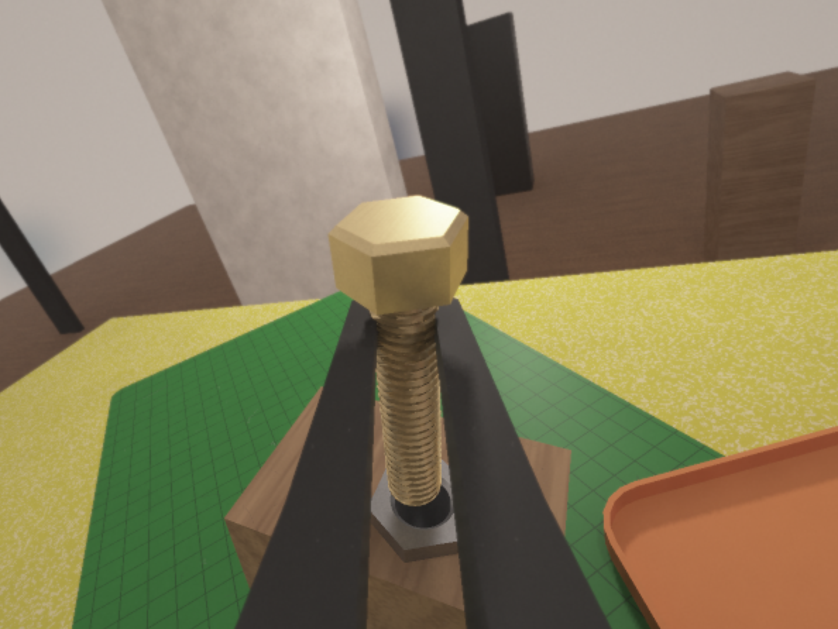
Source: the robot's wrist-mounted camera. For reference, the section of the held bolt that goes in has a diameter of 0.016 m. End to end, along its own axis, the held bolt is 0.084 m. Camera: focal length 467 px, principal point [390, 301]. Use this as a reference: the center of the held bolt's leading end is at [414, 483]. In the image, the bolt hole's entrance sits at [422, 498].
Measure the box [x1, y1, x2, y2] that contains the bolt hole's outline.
[394, 475, 451, 525]
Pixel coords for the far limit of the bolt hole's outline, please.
[422, 475]
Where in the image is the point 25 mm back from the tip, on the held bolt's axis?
[411, 424]
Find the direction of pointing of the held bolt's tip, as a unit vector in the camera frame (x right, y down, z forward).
[0.07, 0.84, 0.54]
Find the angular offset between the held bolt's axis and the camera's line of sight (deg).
36
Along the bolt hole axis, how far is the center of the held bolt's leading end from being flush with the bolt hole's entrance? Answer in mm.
8.7 mm
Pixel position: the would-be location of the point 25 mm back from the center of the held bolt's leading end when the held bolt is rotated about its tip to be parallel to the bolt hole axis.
[414, 423]
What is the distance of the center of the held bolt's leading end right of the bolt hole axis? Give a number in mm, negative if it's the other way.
-2.5
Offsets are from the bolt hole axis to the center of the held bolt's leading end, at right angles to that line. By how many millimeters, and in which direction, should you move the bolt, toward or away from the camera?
1.0 mm away from the camera
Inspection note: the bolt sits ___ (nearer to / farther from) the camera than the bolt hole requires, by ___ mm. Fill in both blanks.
Nearer to, 1.0 mm
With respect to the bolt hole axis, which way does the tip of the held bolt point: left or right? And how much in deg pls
2° right
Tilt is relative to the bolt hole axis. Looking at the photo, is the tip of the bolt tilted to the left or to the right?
To the right.
